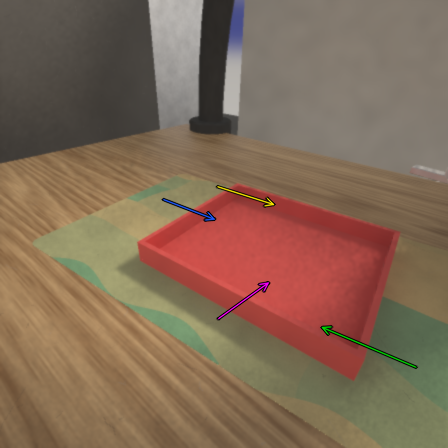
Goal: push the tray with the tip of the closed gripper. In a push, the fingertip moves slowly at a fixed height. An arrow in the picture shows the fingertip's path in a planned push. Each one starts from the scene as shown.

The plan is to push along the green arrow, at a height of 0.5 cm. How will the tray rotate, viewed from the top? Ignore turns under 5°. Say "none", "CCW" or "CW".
CW

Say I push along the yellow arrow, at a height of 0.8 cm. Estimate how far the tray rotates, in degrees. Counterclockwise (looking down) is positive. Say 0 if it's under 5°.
-18
